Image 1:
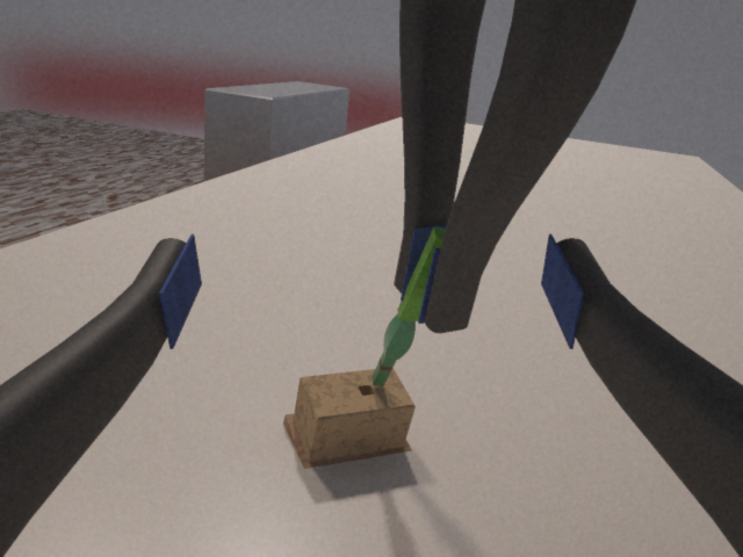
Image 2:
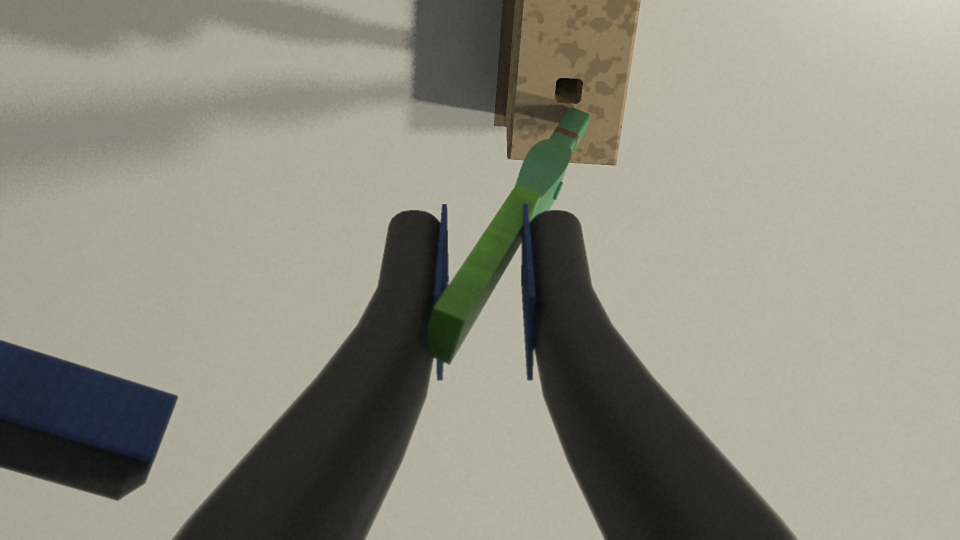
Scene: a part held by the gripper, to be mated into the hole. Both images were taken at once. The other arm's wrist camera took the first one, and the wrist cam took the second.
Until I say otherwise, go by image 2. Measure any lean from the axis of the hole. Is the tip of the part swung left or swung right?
It's swung right.
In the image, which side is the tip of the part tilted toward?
Right
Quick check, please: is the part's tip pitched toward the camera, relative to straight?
No
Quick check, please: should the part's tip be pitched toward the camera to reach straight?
Yes
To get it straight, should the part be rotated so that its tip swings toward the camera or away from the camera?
Toward the camera
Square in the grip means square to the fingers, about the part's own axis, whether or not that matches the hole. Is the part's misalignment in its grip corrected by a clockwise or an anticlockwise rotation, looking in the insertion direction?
Anticlockwise
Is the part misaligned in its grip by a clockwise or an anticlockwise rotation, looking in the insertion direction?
Clockwise
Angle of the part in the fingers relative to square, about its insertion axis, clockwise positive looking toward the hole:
+16°
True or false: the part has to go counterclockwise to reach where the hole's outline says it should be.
True.
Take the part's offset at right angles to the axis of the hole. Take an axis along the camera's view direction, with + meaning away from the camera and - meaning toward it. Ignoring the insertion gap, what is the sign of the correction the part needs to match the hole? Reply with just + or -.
-
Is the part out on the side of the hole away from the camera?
Yes
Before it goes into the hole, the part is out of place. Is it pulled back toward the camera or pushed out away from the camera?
Pushed out
